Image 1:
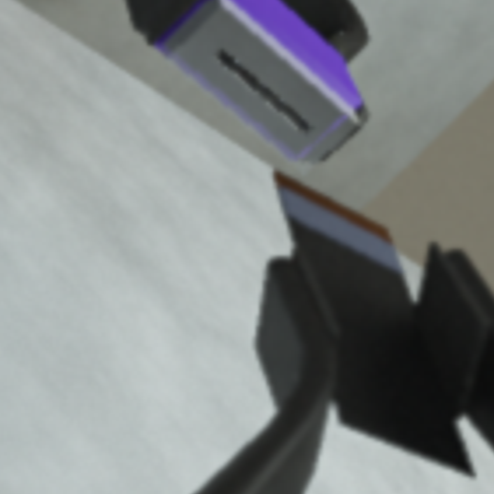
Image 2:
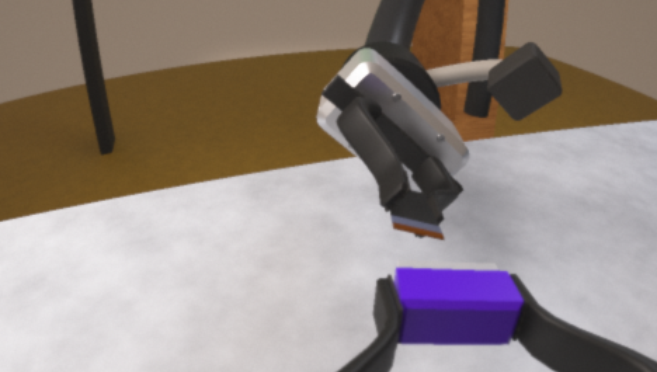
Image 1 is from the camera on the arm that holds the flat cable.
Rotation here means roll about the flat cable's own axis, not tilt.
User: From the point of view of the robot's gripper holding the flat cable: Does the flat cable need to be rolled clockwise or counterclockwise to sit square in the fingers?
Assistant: counterclockwise
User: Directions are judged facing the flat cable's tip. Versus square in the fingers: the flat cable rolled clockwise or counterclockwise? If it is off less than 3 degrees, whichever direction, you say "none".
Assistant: counterclockwise
